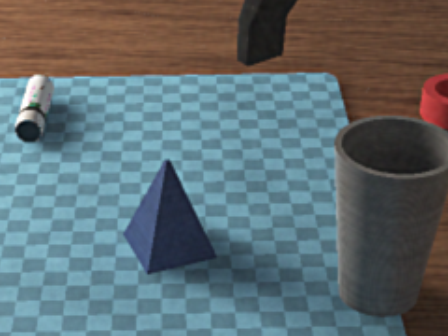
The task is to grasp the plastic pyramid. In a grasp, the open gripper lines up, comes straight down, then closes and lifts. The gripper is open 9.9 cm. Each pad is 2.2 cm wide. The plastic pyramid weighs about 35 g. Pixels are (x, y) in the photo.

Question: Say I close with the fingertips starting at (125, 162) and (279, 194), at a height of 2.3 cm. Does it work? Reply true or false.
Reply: false
